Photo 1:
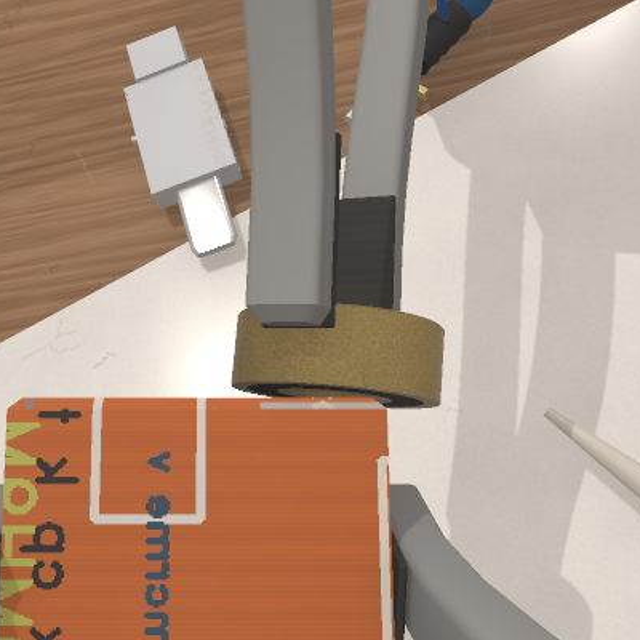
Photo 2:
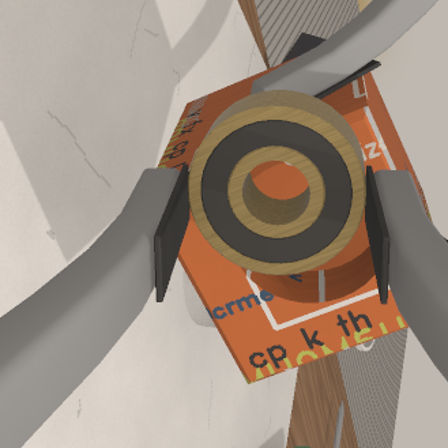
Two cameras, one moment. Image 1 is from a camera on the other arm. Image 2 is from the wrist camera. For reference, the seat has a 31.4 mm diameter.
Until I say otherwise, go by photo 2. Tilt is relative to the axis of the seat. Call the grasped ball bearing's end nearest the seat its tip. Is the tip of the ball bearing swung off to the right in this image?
Yes.
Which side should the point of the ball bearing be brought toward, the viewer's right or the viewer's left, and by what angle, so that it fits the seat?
The viewer's left, 3°
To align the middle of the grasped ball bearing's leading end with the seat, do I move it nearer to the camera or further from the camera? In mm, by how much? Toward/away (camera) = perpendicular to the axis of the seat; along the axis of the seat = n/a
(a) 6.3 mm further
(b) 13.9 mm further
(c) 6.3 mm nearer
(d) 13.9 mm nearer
b
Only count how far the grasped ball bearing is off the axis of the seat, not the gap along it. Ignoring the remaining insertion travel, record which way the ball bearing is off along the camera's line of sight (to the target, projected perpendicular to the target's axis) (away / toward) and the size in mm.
Toward, 13.9 mm
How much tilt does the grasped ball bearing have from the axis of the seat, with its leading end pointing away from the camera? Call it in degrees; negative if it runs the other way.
5
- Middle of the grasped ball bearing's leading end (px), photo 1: (333, 396)
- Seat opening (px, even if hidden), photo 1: (232, 407)
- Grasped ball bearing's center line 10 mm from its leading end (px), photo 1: (339, 329)
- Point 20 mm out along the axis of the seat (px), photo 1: (231, 276)
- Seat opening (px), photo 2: (310, 233)
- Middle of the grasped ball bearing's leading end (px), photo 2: (281, 169)
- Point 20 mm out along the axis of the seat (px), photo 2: (309, 297)
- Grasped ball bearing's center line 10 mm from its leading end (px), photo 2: (276, 191)
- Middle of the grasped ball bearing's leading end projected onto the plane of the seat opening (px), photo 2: (281, 165)
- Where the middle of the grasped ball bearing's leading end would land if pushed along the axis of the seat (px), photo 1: (334, 407)
